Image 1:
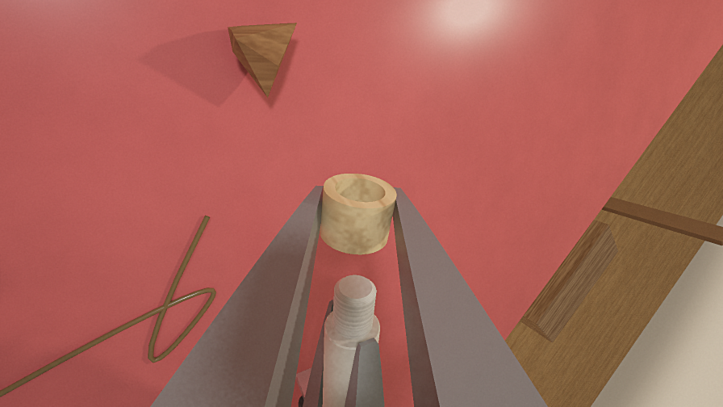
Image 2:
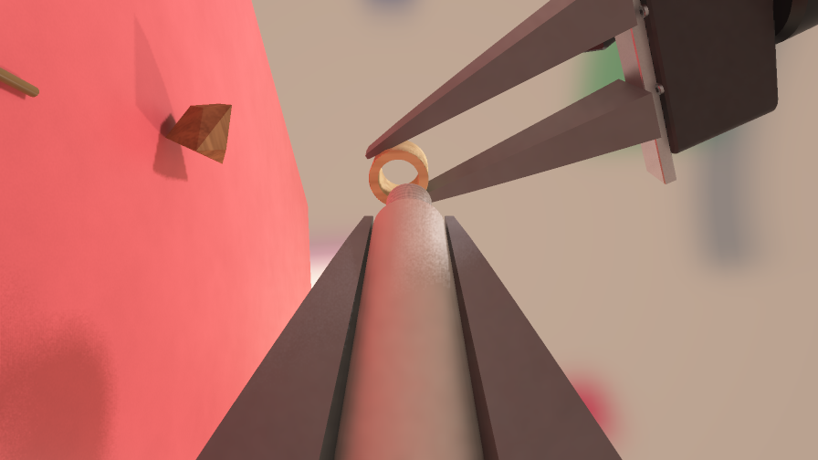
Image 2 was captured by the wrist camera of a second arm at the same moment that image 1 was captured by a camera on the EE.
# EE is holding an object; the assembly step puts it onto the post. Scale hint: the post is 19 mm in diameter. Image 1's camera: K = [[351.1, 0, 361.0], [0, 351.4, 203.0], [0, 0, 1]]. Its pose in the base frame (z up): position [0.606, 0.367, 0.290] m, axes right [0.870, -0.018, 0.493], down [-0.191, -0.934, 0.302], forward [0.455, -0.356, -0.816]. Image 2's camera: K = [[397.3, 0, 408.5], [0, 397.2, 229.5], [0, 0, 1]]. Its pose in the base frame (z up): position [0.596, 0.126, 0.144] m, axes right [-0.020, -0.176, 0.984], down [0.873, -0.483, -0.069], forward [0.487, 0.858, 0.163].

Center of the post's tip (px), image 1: (355, 286)
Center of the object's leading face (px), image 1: (353, 233)
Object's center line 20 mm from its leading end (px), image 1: (359, 191)
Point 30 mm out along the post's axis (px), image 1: (360, 230)
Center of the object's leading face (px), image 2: (398, 179)
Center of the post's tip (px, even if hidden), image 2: (409, 202)
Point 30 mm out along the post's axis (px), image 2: (409, 176)
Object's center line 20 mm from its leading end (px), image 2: (400, 167)
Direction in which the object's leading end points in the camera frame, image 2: [-0.03, 0.44, -0.90]
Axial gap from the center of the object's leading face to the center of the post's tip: 25.3 mm
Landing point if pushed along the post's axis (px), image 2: (397, 202)
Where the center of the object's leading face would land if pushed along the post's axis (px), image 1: (350, 279)
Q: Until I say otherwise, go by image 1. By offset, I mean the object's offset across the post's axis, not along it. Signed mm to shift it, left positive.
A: -2.5 mm
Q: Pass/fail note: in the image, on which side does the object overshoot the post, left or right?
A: Left
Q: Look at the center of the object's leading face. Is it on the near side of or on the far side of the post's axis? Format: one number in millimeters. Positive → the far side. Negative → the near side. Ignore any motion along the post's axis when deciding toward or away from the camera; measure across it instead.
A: +4.4
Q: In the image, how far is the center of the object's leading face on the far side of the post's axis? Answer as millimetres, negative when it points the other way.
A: +4.4
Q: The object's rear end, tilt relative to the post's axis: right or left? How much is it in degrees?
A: Right, 3.6°
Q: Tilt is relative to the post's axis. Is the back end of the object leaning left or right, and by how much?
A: Right, 3.6°
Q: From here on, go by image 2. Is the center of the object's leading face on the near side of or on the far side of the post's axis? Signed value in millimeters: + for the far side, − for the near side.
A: +0.2
